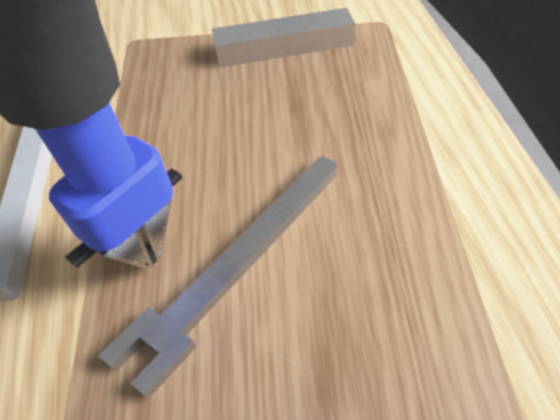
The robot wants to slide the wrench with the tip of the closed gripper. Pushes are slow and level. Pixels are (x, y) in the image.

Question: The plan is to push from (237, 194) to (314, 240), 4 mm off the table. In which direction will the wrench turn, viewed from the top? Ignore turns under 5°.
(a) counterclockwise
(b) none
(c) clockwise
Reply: c

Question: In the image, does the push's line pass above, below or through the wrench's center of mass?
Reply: Above it

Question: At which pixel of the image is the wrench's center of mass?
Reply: (231, 265)

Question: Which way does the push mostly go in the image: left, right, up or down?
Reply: right
